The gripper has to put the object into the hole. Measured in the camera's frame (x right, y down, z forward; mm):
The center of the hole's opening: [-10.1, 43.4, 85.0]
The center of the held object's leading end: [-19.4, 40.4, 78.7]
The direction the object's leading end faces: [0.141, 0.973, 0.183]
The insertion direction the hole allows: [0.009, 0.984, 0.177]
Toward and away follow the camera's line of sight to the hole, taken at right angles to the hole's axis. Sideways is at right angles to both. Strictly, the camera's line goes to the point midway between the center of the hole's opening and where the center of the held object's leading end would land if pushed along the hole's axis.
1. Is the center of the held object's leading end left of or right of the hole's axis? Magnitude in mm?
left, 10.3 mm

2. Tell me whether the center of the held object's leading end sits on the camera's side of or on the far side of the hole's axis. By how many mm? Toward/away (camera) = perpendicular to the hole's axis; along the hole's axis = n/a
camera's side, 3.6 mm

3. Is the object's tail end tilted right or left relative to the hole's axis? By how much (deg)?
left, 8°
